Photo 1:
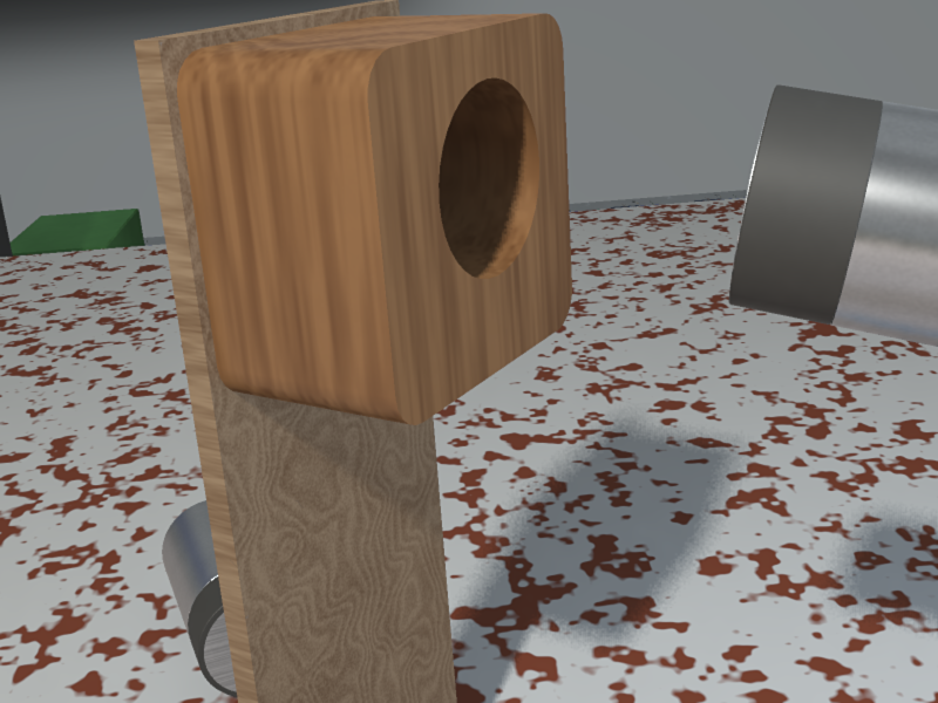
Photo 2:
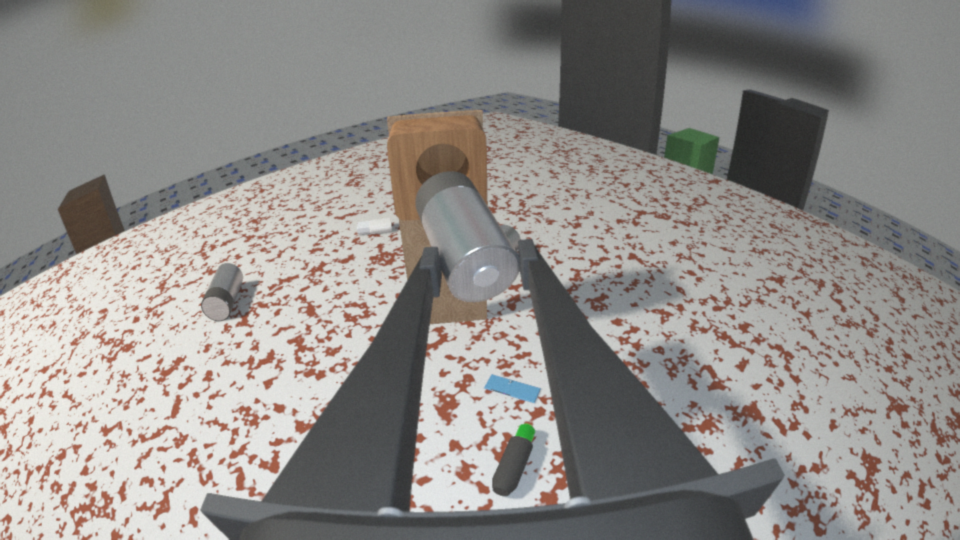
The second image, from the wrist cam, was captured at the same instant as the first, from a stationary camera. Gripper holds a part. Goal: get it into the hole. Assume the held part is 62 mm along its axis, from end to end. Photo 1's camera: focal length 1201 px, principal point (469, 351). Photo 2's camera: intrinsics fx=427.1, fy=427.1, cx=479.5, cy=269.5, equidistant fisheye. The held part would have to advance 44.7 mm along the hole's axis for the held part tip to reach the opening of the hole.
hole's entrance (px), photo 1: (492, 179)
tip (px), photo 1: (751, 196)
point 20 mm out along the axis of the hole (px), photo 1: (600, 186)
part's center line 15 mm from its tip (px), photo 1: (854, 214)
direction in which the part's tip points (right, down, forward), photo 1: [-0.95, -0.21, 0.24]
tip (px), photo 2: (445, 198)
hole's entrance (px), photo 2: (442, 169)
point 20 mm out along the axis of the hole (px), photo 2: (443, 181)
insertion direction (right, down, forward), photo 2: [-0.11, -0.55, 0.83]
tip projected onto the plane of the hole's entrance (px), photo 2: (442, 169)
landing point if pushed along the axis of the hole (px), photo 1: (492, 180)
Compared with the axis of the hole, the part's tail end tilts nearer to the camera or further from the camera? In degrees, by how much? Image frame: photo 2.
further, 11°
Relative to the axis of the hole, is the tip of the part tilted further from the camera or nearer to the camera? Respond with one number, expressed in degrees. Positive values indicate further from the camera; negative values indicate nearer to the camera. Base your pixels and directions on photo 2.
-11
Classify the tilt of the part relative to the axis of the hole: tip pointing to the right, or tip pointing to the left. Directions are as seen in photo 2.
left
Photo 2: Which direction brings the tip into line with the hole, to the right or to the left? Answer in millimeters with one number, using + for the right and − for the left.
0.0
